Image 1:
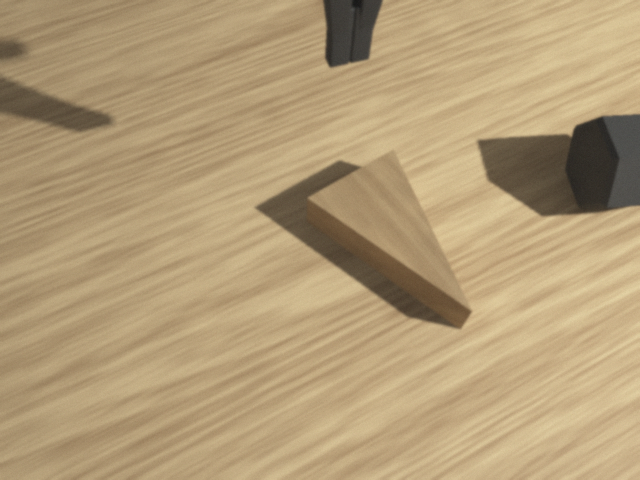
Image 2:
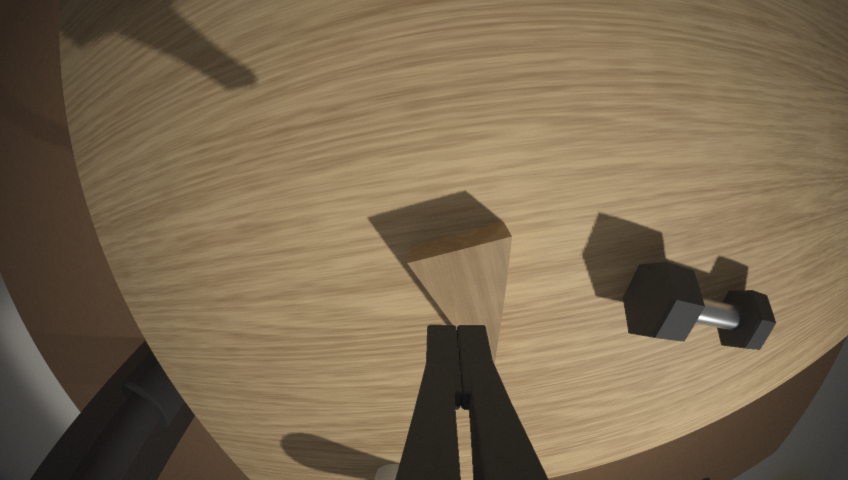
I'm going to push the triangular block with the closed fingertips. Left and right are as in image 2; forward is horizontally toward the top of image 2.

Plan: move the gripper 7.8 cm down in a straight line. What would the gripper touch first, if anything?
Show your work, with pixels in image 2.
Path of the gripper's tip: (456, 333) to (448, 248)
Height above the table: 12.0 cm to 4.2 cm
Nothing is in the way.
Answer: Nothing
